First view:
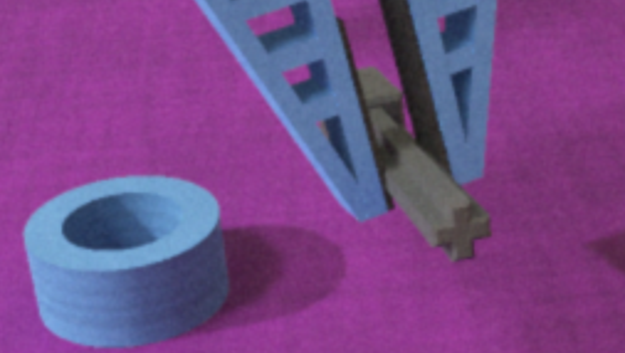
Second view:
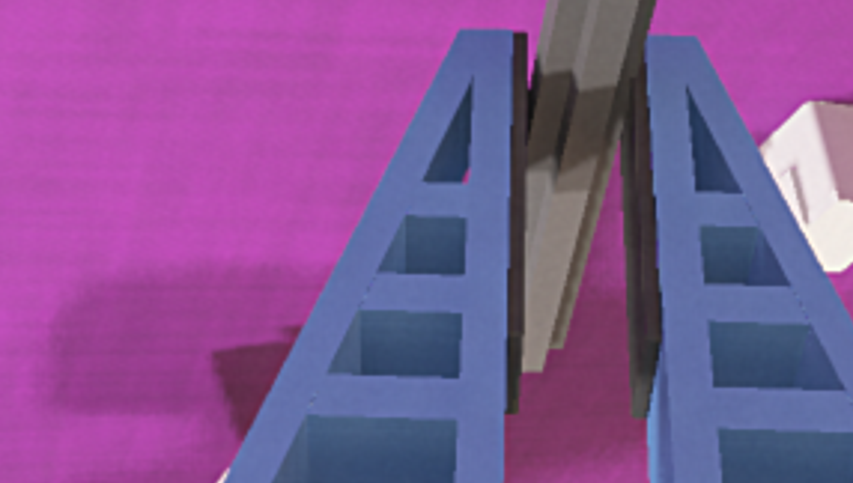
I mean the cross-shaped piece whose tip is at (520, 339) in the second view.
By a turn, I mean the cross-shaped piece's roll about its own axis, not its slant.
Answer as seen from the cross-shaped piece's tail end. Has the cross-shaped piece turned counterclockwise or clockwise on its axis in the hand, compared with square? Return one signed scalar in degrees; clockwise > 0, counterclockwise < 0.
-9

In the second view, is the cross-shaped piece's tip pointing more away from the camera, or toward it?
Away

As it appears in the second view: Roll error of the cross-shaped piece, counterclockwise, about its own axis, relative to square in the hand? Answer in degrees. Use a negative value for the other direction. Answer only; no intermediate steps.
9

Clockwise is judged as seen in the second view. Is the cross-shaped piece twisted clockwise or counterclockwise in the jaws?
Counterclockwise

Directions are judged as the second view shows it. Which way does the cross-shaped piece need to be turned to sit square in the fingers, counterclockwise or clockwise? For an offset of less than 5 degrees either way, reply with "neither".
Clockwise
